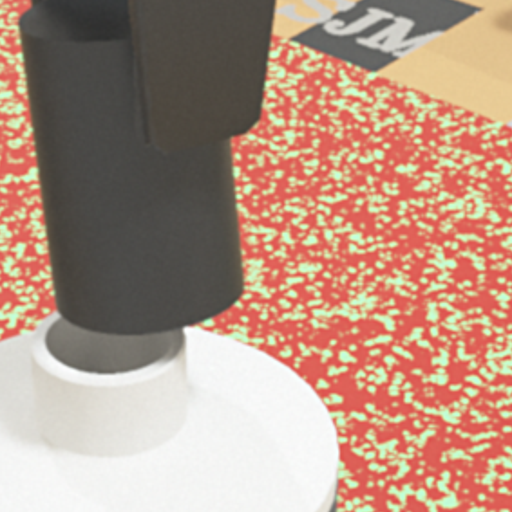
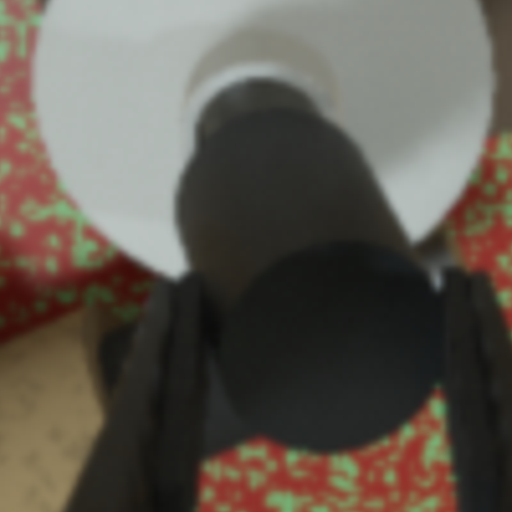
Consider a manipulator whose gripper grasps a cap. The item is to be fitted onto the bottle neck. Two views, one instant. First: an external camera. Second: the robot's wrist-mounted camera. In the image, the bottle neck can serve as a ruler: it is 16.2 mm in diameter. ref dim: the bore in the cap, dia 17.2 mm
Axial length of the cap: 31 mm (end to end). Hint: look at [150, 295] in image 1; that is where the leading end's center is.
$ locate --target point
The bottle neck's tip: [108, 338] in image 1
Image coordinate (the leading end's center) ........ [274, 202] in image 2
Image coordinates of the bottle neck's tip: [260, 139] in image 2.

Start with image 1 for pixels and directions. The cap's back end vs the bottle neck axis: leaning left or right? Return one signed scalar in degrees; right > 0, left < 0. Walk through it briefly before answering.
Leading end at [150, 295]
30 mm back along its center line: [119, 20]
If it were straight, that would be at [145, 36]
The difference has a component of 26.2 px left
At about 10.22 px/mm, that's 26.2 / 10.22 = 2.6 mm
Its back end leans asin(2.6 / 30) = 5° that way, so its leading end points right
Answer: -5
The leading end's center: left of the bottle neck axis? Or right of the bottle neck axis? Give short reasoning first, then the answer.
Leading end at [150, 295], bottle neck at [108, 338]
Gap along the axis ≈ 3.0 mm
Pushed straight on, it lands at [150, 319]
Its miss has a component of 42.5 px right
Scale that way ≈ 9.61 px/mm
Offset = 42.5 / 9.61 = 4.4 mm
Answer: right
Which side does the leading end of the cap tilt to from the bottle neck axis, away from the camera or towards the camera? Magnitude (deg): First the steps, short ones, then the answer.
Leading end at [150, 295]
30 mm back along its center line: [119, 20]
If it were straight, that would be at [145, 36]
The difference has a component of 21.4 px away from the camera
At about 4.45 px/mm, that's 21.4 / 4.45 = 4.8 mm
Its back end leans asin(4.8 / 30) = 9° that way, so its leading end points towards the camera
Answer: 9° towards
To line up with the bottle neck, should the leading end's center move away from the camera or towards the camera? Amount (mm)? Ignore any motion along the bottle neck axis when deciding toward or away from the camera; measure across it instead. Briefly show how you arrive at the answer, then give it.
Image 1: leading end at [150, 295], bottle neck at [108, 338]
Image 2: leading end at [274, 202], bottle neck at [260, 139]
Let g be the gap along the axis, d the offset away from image 1's camera, and s the offset to the right in image 1
s ≈ 4.4 mm
In image 1 it looks 4.3 mm out along the axis: 0.83 g + 0.56 d - 0.01 s = 4.3
In image 2 it looks 1.6 mm across the axis (right is positive): 0.94 d - 0.34 s = 1.6
Solving: g = 3.0 mm, d = 3.3 mm
Answer: 3.3 mm towards
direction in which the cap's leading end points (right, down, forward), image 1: [0.09, 0.92, 0.39]
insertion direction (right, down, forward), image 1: [0.00, 0.85, 0.53]
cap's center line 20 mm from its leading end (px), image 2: [312, 291]
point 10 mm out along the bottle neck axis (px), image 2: [258, 181]
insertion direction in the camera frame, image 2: [0.00, -0.32, 0.95]
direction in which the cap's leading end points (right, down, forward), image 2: [-0.18, -0.30, 0.94]
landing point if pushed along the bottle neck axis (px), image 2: [274, 189]
